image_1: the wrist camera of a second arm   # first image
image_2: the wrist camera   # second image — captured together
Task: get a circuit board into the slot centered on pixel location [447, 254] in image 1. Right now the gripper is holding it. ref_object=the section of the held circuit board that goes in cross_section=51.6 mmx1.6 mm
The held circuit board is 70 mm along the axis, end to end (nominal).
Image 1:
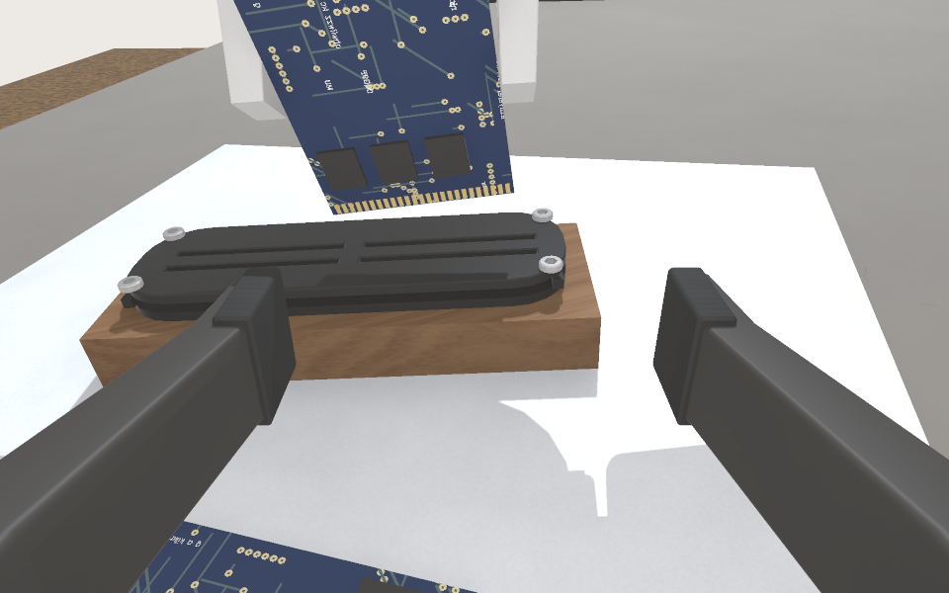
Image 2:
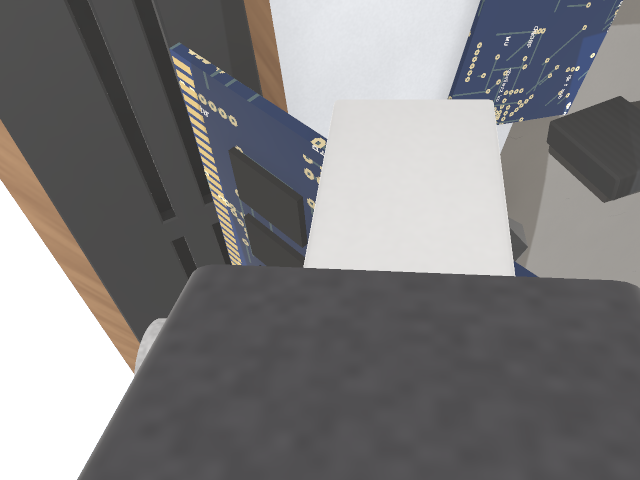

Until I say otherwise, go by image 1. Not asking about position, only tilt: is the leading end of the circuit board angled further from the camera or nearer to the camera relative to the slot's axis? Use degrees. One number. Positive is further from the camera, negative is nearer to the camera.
19
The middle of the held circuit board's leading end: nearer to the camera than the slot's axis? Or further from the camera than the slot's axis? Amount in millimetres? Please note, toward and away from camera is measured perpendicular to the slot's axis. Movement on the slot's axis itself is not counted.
further, 1 mm
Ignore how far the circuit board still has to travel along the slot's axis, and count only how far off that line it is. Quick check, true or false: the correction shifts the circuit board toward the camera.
True
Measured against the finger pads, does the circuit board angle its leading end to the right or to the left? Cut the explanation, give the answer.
right
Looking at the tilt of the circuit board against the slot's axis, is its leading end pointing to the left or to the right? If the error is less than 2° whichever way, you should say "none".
right
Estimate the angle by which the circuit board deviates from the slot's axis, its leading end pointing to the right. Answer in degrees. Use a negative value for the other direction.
7
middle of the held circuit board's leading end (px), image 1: x=422, y=202
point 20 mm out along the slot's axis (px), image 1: x=441, y=192
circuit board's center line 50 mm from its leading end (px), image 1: x=374, y=40
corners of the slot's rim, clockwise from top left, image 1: x=359, y=256, x=537, y=248, x=537, y=252, x=358, y=261
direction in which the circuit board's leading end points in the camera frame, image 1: [0.15, 0.59, 0.79]
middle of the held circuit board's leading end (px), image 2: x=211, y=181
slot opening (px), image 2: x=176, y=96
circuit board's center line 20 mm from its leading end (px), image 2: x=299, y=250
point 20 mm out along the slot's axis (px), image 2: x=215, y=165
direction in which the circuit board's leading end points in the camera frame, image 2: [-0.71, -0.54, 0.44]
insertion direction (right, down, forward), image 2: [-0.43, -0.66, 0.61]
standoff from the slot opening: 17 mm
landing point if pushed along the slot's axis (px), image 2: x=180, y=124
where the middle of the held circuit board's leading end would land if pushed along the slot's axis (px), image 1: x=428, y=254
